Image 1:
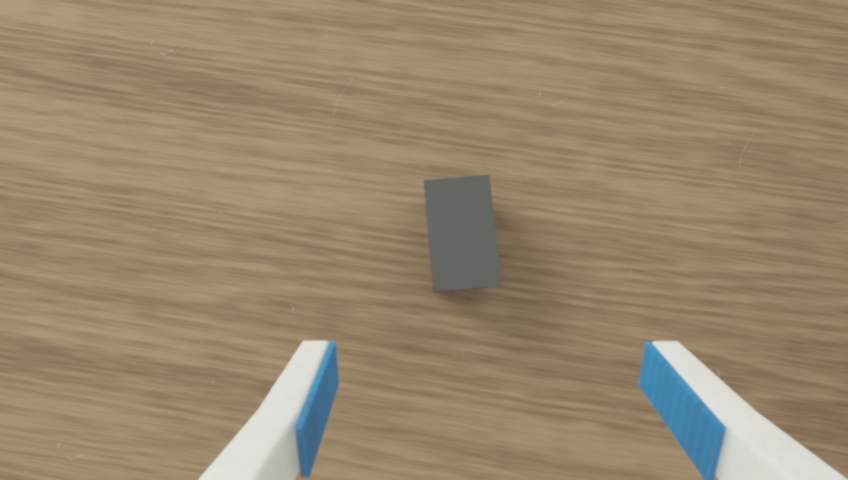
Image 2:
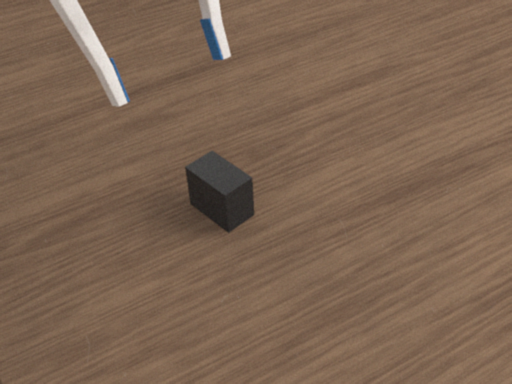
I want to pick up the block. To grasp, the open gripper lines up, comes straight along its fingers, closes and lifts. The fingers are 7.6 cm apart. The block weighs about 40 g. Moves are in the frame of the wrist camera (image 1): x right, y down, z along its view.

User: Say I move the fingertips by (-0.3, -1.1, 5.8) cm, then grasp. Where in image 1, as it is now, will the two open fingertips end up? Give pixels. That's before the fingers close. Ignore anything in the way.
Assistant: (358, 292) and (560, 292)

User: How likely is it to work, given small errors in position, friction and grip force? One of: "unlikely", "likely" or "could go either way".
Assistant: unlikely

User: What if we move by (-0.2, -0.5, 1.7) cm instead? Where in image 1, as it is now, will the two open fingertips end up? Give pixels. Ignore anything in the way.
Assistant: (341, 330) and (604, 330)

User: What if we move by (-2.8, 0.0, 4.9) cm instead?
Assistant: (284, 326) and (495, 326)

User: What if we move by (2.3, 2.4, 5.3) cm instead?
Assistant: (428, 388) and (636, 389)

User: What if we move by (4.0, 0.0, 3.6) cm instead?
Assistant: (479, 334) and (711, 334)

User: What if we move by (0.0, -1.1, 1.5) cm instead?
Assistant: (347, 310) and (615, 310)
